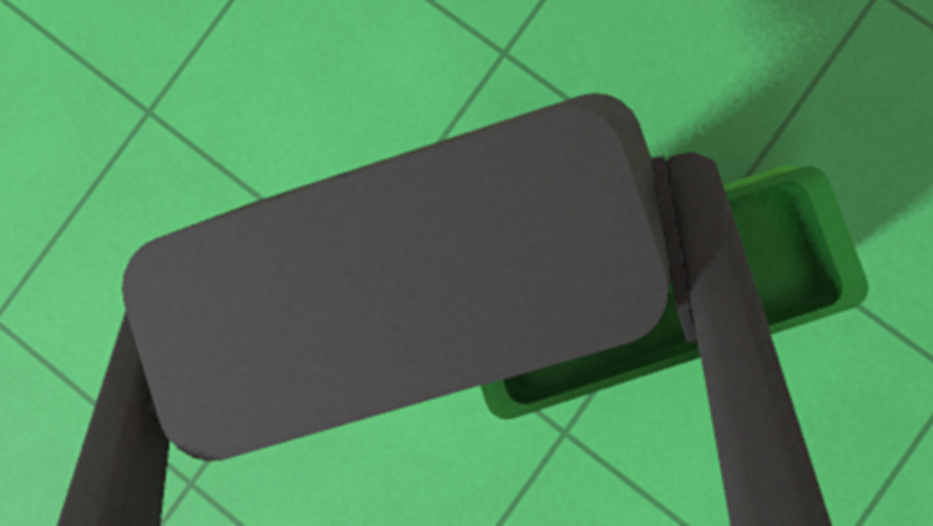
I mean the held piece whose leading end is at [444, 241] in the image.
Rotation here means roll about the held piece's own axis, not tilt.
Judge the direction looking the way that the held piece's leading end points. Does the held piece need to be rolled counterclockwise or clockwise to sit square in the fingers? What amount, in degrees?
clockwise, 5°
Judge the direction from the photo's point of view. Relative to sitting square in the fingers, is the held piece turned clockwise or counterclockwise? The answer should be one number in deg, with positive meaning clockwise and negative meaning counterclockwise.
-5
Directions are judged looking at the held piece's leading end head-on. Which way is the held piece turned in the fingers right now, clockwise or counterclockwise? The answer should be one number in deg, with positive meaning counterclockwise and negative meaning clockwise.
-5
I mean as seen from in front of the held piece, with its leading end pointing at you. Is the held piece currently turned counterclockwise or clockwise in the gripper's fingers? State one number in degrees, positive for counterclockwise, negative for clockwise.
-5
